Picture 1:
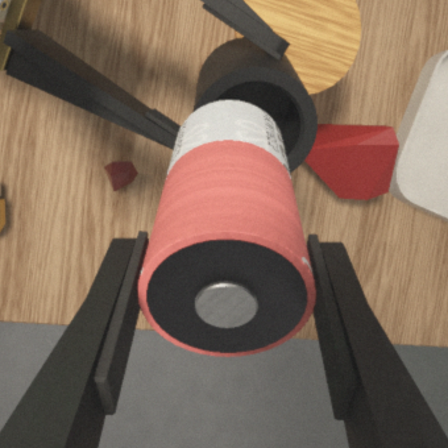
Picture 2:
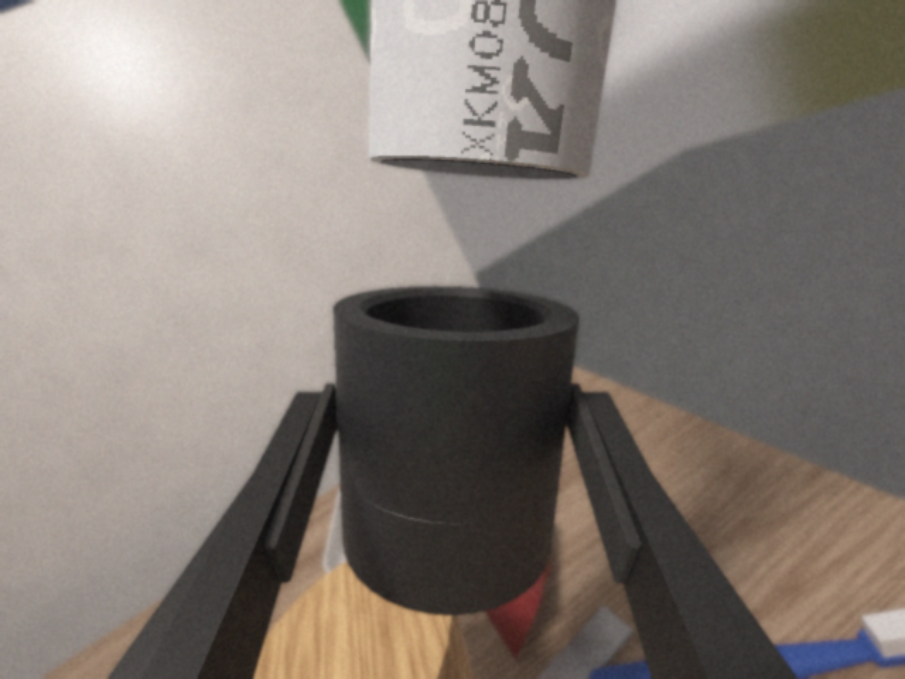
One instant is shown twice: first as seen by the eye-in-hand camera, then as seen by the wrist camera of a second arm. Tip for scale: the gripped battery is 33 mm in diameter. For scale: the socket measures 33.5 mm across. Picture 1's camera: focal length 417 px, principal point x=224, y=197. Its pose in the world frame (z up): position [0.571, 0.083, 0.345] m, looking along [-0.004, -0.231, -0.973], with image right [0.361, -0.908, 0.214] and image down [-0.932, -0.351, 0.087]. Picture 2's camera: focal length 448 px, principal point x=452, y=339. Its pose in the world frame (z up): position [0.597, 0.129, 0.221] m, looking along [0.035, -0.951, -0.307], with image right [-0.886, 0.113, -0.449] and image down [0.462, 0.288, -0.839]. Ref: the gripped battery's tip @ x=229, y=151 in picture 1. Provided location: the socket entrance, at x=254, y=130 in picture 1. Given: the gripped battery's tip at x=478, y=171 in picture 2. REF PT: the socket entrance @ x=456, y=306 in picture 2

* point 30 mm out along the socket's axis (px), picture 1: x=261, y=170
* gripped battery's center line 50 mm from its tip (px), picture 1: x=227, y=262
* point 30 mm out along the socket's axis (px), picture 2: x=463, y=133
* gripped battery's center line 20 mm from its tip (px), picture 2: x=491, y=19
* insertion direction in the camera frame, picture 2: [-0.04, 0.96, 0.29]
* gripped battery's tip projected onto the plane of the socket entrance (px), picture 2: x=470, y=319
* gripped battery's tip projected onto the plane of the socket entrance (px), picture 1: x=227, y=122
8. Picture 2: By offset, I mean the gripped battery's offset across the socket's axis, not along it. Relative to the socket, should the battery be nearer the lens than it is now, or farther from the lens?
Farther
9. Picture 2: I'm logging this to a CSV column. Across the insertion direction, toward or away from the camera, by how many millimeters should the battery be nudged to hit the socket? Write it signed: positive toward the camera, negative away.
-10
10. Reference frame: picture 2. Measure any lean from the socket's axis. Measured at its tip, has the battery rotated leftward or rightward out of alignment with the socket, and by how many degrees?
Leftward, 2°
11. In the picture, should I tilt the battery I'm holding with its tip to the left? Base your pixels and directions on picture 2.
No
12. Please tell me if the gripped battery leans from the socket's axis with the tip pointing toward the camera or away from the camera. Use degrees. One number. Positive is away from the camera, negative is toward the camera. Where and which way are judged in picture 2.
1
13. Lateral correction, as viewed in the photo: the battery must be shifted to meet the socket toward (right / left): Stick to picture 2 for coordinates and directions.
Left
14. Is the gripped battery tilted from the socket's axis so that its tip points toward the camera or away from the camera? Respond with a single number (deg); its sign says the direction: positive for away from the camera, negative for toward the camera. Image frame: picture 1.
-1
